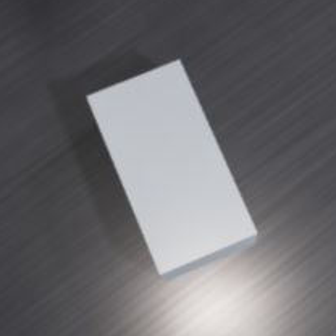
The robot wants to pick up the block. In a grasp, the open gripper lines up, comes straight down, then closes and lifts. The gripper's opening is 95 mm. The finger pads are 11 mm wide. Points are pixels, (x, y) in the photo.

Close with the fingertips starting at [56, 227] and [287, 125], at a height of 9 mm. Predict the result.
It's held firmly, and lifts cleanly.
